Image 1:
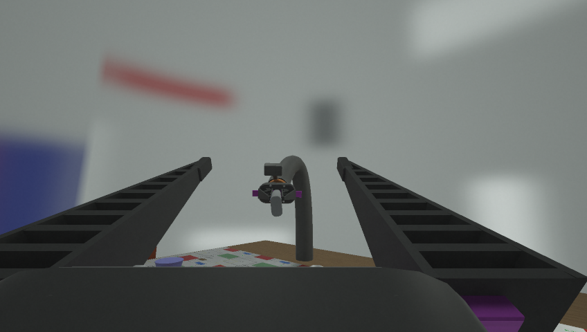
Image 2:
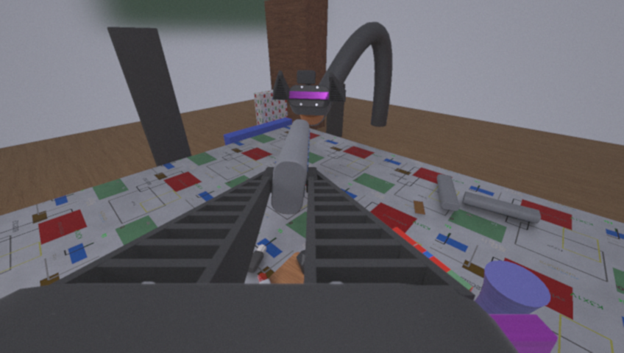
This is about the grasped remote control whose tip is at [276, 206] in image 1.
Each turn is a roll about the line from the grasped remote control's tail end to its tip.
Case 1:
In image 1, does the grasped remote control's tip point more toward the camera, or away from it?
Toward
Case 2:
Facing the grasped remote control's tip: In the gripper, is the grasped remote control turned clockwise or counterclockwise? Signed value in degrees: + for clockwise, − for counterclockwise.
-7
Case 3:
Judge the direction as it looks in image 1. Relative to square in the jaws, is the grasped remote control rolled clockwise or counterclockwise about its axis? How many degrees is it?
Counterclockwise, 7 degrees
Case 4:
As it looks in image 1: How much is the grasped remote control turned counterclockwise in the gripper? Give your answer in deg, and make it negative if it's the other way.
7
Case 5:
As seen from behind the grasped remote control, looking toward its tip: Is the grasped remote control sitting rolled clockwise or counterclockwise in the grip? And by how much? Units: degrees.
Clockwise, 7 degrees
